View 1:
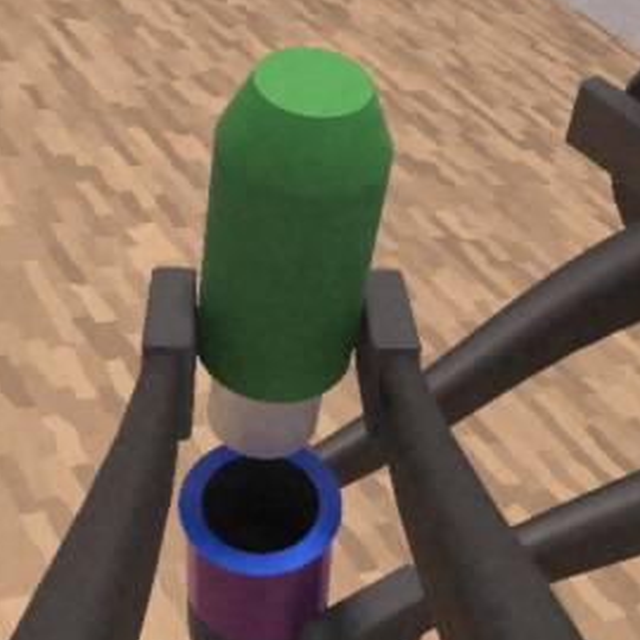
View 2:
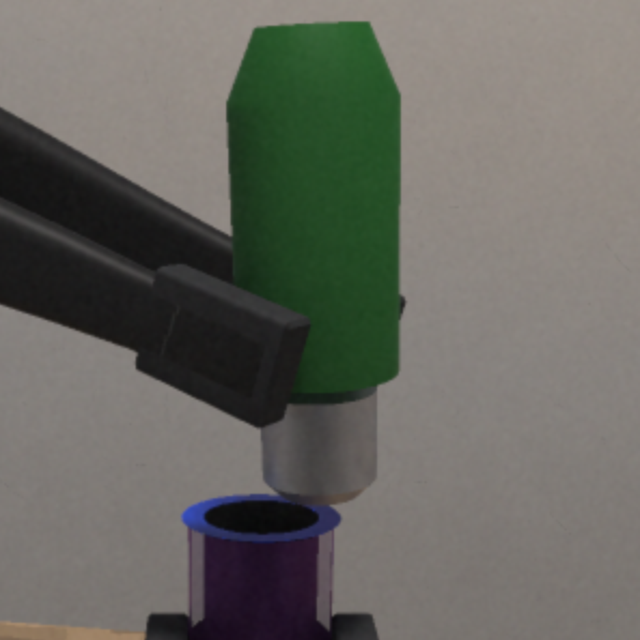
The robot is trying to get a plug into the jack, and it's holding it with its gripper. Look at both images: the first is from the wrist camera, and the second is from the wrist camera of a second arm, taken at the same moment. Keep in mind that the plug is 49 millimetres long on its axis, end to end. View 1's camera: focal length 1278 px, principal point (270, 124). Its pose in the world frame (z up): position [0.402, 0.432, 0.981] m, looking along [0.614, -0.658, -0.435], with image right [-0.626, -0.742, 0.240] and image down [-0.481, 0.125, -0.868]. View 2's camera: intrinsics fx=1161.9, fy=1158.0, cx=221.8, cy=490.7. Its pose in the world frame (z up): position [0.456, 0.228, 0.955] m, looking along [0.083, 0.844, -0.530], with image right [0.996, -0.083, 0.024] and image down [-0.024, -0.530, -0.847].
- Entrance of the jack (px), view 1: (260, 502)
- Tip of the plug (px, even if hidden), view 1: (260, 424)
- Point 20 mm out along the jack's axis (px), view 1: (264, 384)
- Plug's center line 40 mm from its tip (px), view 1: (301, 158)
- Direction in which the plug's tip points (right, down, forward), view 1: [-0.10, 0.79, 0.60]
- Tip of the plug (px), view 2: (319, 491)
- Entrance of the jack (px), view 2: (261, 516)
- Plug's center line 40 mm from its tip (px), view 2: (313, 124)
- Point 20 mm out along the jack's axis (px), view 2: (262, 349)
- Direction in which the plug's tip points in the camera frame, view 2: [0.05, 0.94, 0.34]
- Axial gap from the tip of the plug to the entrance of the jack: 4.3 mm
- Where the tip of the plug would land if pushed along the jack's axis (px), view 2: (319, 527)
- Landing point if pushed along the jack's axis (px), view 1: (260, 448)
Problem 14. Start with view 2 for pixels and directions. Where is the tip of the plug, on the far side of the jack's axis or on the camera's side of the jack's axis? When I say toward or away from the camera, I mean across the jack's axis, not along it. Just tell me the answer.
Camera's side
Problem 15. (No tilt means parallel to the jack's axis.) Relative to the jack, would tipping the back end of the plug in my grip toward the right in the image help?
Yes
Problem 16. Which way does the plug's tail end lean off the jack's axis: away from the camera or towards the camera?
Towards
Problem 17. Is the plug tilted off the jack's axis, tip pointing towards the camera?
No
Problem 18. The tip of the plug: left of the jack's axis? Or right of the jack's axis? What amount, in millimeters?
Right, 6.8 mm
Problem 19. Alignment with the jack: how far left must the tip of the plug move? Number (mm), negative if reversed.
6.8
